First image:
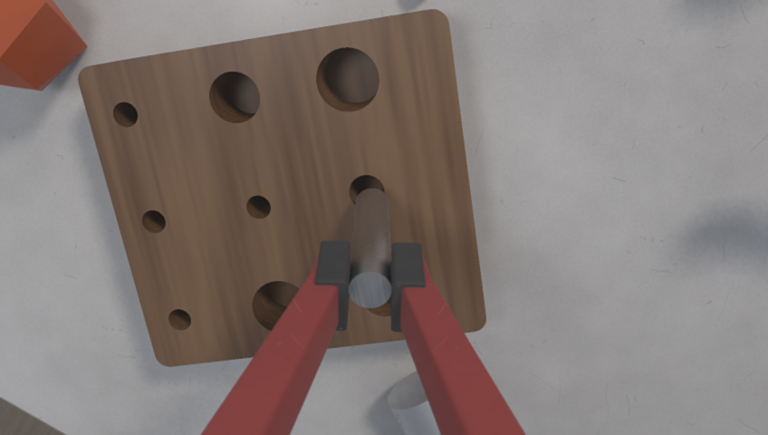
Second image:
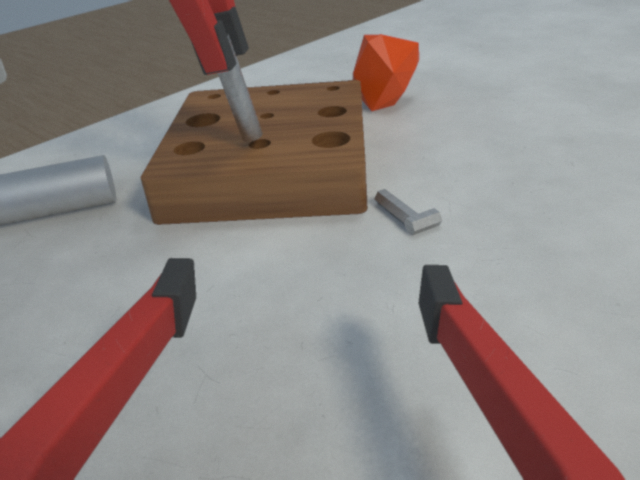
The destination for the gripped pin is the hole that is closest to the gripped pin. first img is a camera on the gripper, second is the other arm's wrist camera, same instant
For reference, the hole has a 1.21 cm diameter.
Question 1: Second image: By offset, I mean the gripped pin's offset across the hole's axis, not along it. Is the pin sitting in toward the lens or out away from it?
in
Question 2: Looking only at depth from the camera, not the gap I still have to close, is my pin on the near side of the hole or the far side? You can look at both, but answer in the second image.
It's on the near side.
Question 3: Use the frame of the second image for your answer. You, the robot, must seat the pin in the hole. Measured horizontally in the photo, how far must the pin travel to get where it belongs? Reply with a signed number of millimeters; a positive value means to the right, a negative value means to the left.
+3 mm
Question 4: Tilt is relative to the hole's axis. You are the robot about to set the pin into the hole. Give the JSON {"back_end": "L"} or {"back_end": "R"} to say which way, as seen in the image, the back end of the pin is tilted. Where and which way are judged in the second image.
{"back_end": "L"}
